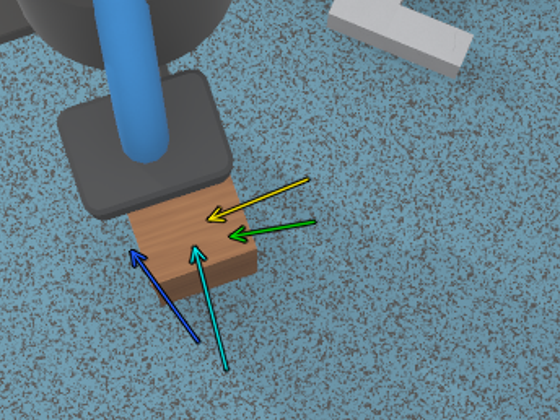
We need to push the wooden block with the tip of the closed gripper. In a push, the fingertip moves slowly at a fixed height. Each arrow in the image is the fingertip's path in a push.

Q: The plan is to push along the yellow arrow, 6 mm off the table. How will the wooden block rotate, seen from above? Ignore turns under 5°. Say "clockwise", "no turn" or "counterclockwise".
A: counterclockwise
